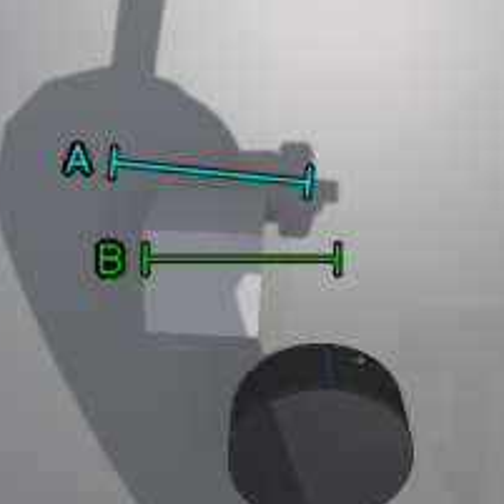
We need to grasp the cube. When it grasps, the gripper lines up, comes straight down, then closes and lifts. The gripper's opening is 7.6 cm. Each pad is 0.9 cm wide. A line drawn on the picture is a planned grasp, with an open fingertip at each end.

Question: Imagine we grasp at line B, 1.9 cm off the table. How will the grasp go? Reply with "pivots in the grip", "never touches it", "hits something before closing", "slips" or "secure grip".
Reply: secure grip
